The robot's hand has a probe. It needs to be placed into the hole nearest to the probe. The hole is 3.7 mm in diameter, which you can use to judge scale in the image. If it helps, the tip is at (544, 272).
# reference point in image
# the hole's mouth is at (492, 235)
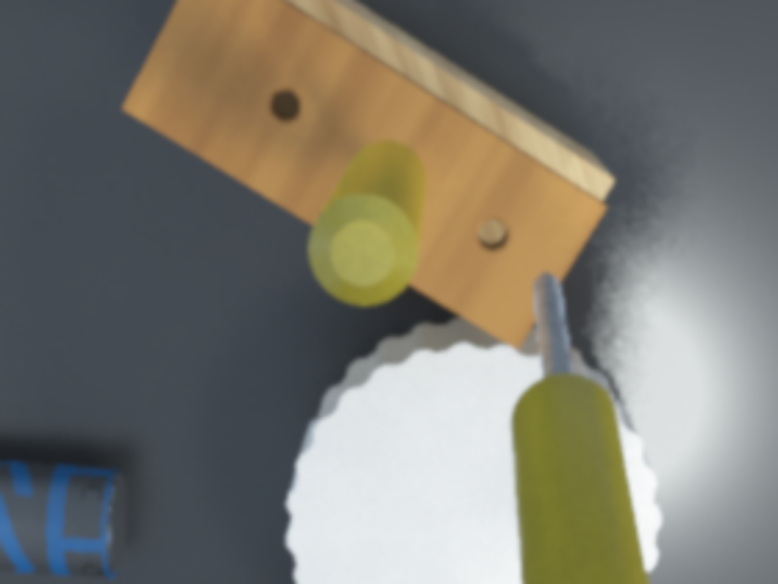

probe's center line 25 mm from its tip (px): (556, 365)
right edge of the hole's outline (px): (507, 235)
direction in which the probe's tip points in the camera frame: [-0.01, -0.53, 0.85]
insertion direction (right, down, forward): [-0.01, -0.35, 0.93]
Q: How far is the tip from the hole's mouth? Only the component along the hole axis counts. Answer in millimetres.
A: Unclear when looking along the axis: roughly 30 to 54 mm. A look from the side would settle it.
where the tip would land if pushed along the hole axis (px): (530, 229)
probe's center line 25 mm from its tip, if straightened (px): (558, 313)
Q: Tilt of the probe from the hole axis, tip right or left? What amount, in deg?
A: 0.1 degrees right
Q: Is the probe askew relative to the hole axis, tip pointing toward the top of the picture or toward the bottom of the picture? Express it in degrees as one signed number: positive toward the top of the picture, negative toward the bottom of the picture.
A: 11.4
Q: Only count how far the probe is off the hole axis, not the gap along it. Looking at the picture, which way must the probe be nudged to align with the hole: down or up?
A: Down
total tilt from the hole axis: 11.4 degrees
